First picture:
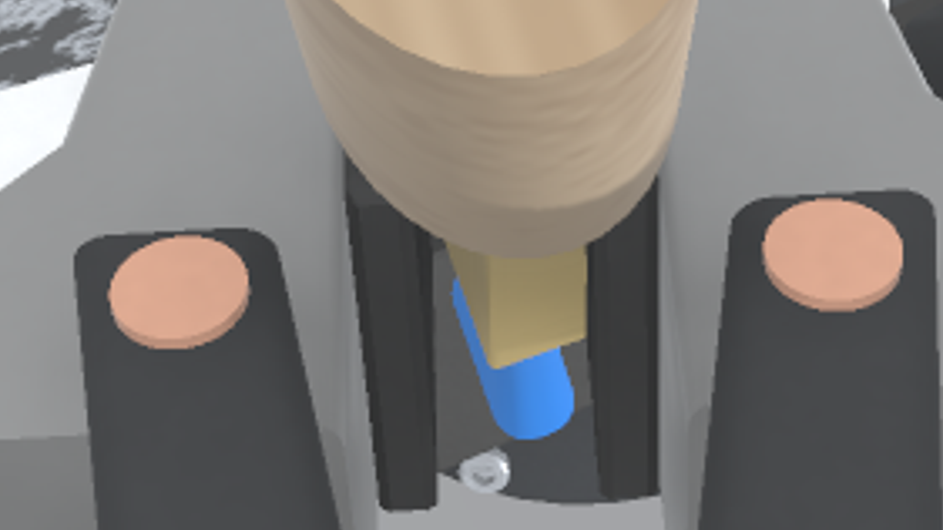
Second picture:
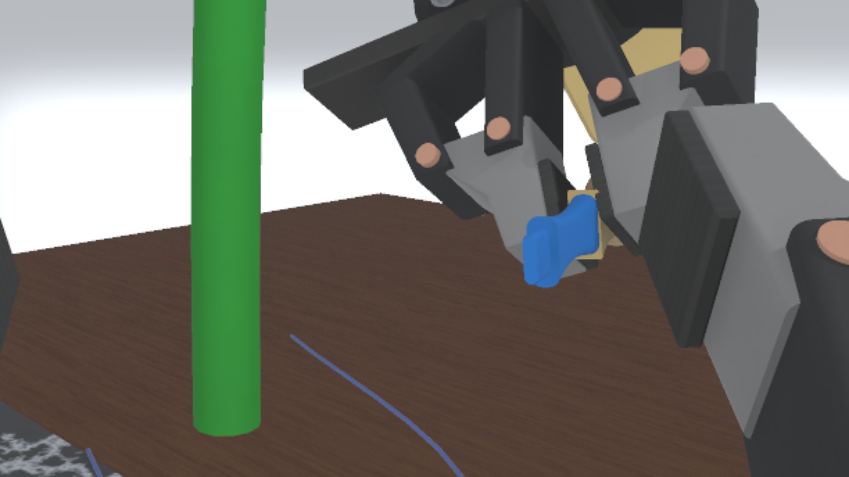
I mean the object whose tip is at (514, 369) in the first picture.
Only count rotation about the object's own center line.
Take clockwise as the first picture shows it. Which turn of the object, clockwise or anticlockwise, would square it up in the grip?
Clockwise

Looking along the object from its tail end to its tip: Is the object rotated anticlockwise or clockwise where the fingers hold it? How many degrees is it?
Anticlockwise, 16.4°

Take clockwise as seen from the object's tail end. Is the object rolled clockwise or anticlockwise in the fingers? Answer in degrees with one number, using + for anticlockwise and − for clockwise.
16.4

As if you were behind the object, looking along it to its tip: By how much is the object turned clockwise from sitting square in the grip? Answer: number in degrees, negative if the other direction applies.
-16.4
